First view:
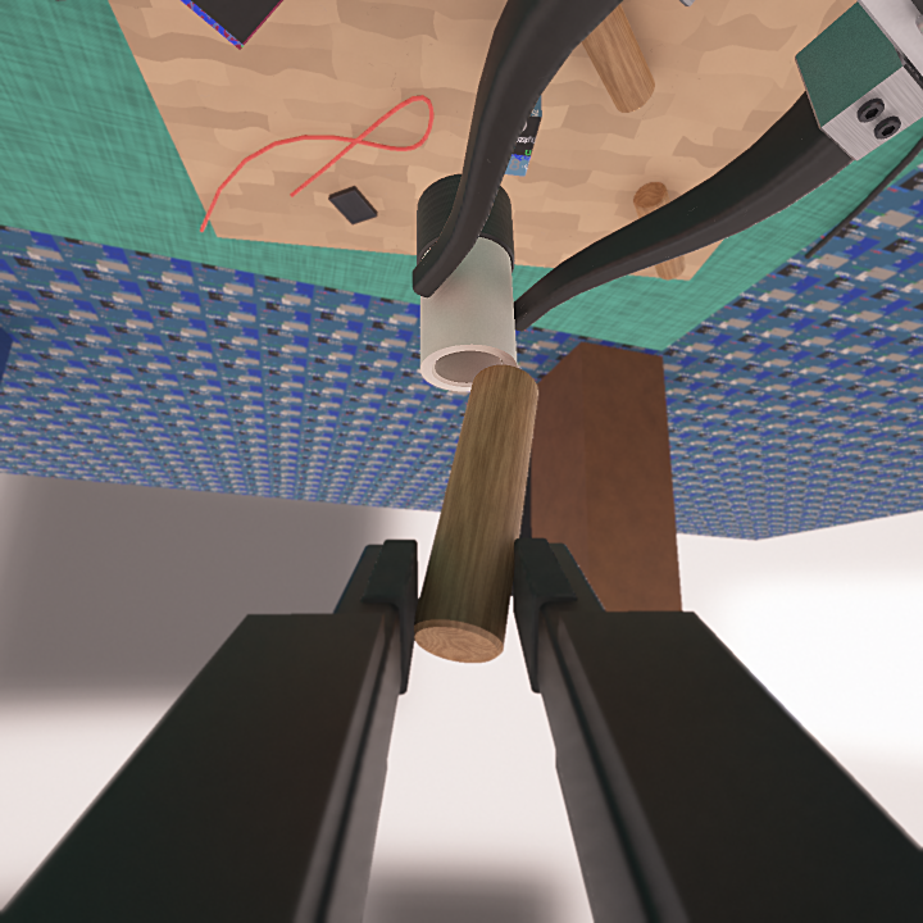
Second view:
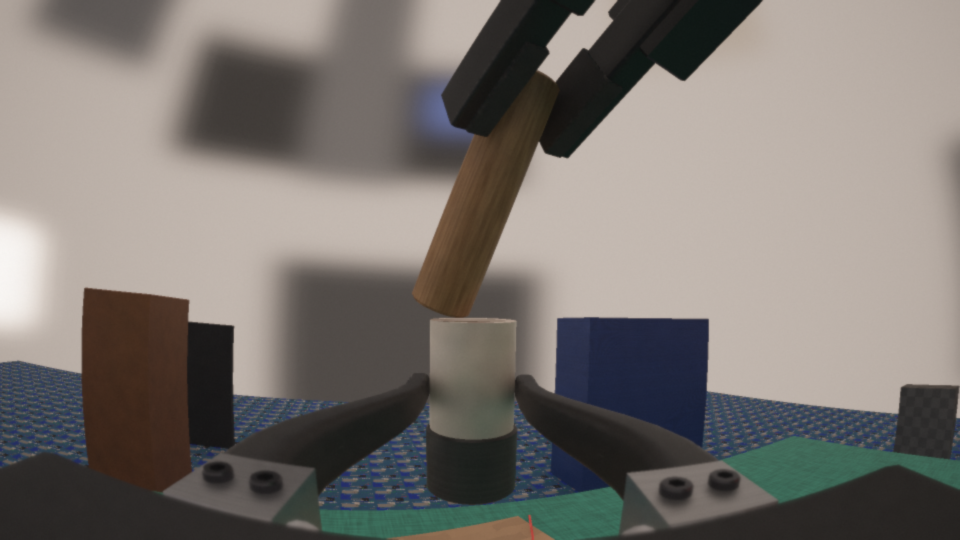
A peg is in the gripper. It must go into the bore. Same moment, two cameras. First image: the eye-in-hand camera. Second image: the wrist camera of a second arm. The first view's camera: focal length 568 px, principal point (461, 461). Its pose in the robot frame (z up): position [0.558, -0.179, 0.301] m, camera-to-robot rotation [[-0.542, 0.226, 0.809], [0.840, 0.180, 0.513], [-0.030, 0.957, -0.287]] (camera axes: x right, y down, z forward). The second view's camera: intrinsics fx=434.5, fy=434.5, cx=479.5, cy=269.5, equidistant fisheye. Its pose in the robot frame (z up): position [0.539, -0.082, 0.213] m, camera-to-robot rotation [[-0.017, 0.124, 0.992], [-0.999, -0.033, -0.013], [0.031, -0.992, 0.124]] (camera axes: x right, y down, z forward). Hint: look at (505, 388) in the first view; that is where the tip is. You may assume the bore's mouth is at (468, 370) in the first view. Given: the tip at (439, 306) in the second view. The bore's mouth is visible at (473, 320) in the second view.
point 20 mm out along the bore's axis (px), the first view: (470, 423)
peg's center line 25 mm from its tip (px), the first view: (495, 441)
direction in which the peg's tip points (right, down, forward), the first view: [0.18, -0.75, 0.63]
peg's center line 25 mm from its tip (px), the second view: (463, 244)
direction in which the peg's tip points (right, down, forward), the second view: [-0.37, 0.92, 0.13]
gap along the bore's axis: 5.3 mm
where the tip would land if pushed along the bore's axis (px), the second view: (439, 320)
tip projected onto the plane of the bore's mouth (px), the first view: (504, 374)
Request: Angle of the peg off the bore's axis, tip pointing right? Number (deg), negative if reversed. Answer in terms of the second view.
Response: -20
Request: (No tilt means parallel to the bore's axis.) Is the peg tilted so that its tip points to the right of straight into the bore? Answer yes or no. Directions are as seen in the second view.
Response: no
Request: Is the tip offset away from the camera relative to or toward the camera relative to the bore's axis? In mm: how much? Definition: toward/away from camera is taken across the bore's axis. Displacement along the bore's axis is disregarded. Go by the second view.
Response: 3.0 mm toward
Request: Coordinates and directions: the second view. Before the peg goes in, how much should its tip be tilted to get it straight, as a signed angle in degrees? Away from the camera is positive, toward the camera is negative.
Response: -12°
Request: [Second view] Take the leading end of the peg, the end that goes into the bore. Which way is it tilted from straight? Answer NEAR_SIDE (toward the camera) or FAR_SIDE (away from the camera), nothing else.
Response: FAR_SIDE
